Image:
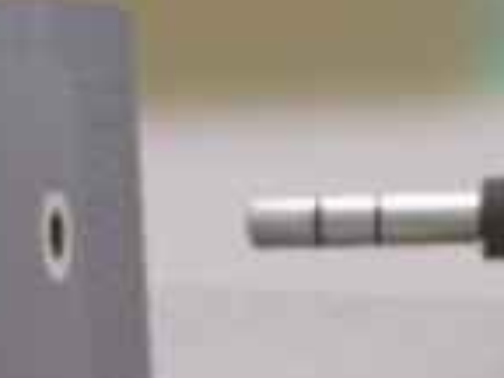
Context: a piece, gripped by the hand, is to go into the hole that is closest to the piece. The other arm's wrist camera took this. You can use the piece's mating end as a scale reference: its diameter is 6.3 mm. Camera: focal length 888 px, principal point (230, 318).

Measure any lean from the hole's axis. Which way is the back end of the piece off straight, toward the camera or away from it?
Toward the camera, by 5°.
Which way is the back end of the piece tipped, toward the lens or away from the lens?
Toward the lens
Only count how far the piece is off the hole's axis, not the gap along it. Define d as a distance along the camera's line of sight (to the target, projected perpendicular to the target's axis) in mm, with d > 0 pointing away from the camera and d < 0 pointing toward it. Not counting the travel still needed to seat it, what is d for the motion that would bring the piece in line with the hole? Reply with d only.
-3.3
